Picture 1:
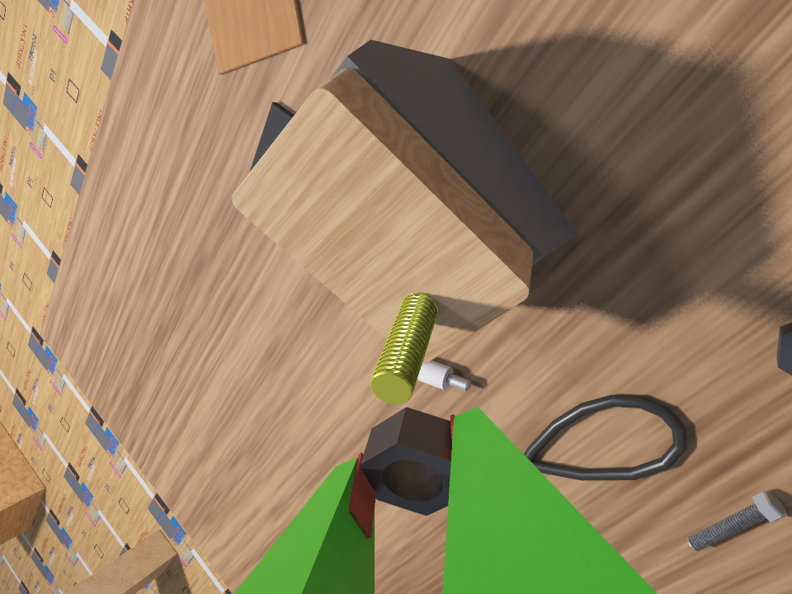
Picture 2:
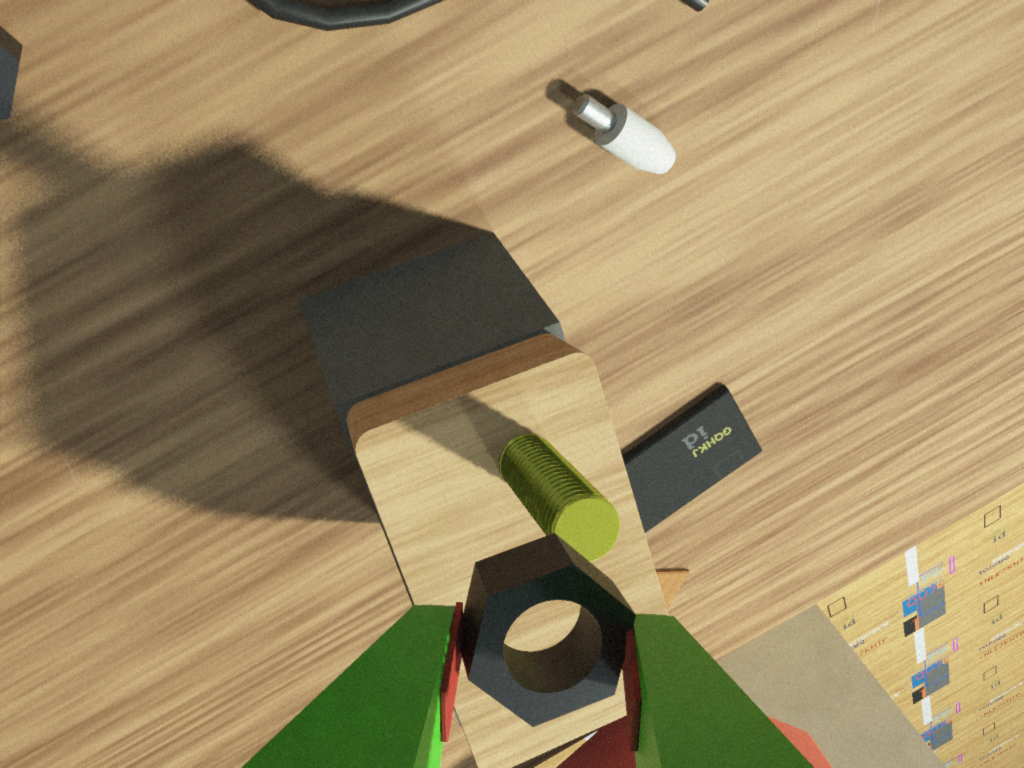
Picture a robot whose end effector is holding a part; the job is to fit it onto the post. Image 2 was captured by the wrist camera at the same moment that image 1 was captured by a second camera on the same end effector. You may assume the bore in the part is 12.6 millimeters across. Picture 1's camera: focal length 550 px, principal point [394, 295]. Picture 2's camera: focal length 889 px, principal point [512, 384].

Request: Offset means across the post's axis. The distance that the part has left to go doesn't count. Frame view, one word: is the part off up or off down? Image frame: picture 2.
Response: down
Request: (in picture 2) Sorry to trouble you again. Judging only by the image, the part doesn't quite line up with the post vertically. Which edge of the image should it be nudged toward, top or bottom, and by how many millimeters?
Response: Top, 0.9 mm
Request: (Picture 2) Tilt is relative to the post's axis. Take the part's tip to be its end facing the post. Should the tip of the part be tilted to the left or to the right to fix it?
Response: The tip should be tilted to the left.
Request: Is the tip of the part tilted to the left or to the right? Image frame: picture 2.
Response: The tip is tilted to the right.
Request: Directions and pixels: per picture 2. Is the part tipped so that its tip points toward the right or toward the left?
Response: Its tip points toward the right.
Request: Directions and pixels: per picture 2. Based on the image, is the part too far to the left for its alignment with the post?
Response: Yes
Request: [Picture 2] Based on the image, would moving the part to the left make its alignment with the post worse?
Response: Yes
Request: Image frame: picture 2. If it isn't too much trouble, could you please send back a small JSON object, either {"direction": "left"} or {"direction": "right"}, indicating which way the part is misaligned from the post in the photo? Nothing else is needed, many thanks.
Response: {"direction": "left"}
